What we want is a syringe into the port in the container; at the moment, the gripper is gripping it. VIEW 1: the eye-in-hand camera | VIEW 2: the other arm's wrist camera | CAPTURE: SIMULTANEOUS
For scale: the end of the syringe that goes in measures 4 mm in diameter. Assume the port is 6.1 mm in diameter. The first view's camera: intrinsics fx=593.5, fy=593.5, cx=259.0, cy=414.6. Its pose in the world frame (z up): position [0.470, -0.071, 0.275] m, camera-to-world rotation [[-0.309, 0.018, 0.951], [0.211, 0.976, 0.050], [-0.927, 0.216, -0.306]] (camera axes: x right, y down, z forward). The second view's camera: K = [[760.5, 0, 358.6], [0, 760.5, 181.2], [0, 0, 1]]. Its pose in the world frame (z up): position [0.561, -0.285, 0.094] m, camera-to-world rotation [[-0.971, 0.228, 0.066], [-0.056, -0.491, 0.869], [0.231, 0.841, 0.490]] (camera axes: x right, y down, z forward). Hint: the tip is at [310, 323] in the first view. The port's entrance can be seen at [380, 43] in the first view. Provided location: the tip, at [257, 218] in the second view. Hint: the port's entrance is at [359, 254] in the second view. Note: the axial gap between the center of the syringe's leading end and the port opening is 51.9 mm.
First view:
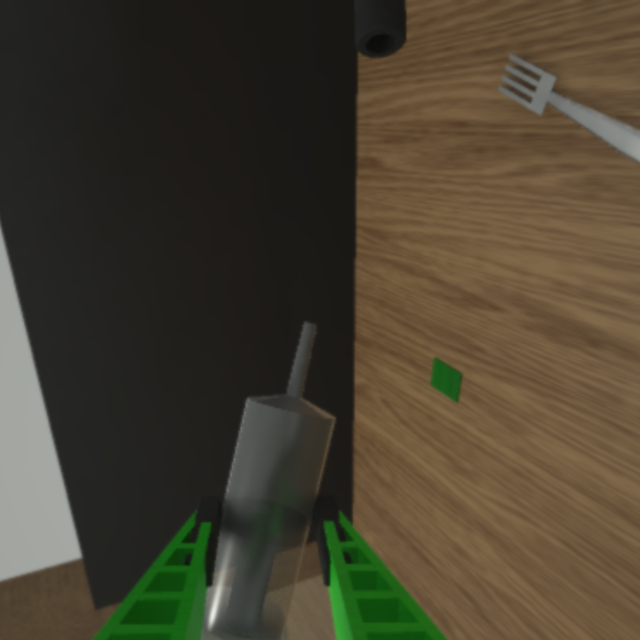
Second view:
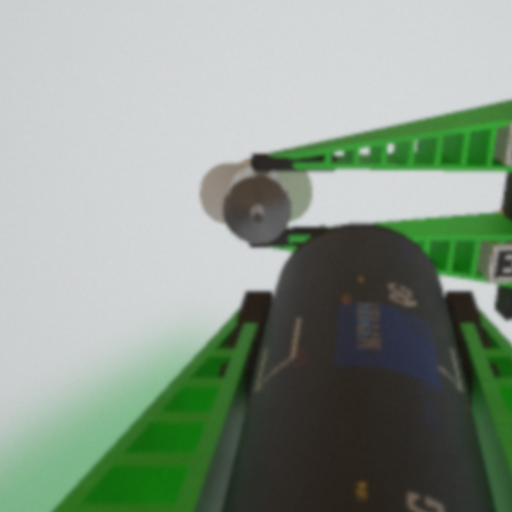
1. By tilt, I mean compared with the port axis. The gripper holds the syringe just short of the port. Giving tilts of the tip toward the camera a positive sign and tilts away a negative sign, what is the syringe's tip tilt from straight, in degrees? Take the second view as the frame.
+14°
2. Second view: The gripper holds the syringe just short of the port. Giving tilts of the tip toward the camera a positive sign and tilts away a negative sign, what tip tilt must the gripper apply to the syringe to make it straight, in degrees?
-14°
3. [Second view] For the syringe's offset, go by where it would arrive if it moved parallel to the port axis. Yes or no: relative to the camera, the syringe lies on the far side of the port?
Yes
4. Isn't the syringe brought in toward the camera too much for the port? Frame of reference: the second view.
No
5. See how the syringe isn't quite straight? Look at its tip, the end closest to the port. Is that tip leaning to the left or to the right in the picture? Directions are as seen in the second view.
Right
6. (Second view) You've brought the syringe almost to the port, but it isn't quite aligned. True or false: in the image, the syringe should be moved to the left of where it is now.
False
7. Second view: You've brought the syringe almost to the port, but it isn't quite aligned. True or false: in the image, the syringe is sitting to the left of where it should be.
True
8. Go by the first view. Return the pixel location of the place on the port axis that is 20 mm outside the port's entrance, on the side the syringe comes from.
[382, 140]
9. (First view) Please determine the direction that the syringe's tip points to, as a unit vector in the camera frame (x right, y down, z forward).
[0.22, -0.97, -0.10]
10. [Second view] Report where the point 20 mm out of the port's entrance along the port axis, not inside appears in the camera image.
[359, 224]
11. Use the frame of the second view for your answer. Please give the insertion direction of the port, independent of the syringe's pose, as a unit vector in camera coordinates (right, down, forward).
[0.00, 0.30, -0.95]
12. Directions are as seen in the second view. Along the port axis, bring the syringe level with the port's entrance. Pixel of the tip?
[230, 291]
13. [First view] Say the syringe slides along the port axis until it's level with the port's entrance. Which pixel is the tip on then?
[308, 121]
